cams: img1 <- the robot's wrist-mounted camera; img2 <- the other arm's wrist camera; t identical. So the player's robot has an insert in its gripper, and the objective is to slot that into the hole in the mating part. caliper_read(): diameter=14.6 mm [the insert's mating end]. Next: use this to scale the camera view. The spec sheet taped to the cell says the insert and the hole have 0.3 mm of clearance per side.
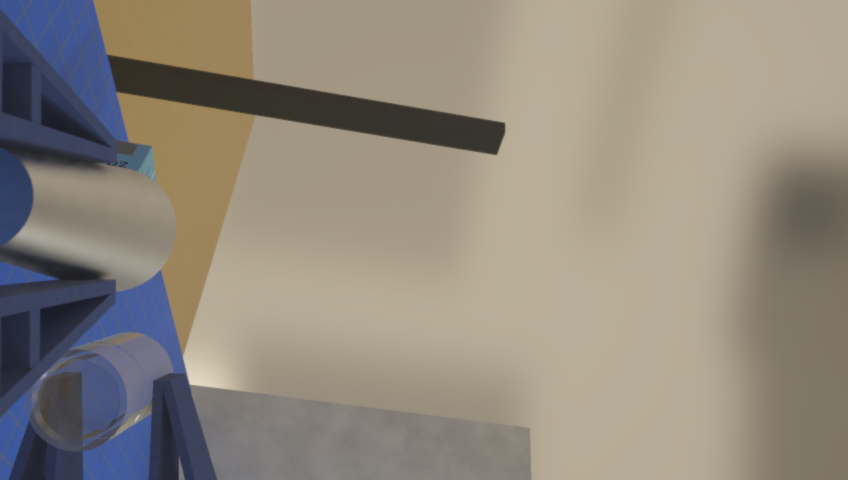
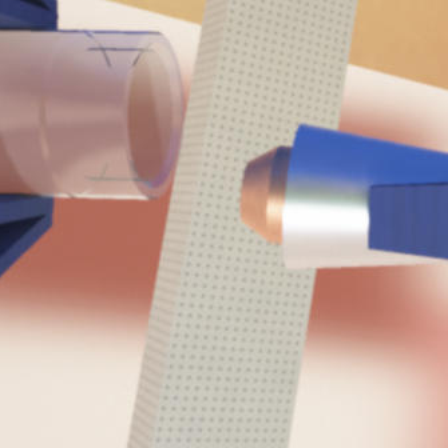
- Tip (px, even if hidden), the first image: (128, 232)
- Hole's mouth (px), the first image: (76, 400)
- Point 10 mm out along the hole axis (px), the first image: (46, 414)
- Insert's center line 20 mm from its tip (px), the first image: (80, 221)
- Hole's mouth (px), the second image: (156, 115)
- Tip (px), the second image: (246, 191)
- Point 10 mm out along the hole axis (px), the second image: (243, 117)
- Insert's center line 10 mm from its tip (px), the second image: (314, 197)
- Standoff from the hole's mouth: 2.2 mm
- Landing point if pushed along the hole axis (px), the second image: (231, 191)
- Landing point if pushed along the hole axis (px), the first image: (133, 232)
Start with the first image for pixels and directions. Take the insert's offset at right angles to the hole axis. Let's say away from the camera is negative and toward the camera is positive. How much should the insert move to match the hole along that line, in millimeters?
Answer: -18.0 mm
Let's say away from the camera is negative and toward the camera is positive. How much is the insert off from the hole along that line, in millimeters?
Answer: +18.0 mm
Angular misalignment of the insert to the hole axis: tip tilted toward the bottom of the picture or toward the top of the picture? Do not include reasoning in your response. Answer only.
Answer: Down
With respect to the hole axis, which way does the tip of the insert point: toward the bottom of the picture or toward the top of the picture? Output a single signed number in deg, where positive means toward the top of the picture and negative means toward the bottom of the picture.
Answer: -4
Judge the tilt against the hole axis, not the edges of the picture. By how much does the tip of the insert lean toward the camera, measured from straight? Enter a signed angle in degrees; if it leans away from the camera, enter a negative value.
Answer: -5°
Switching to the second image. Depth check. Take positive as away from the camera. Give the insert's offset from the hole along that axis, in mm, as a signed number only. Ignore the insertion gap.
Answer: +31.9
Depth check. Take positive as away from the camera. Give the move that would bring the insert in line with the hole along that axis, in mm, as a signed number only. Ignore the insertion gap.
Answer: -31.9
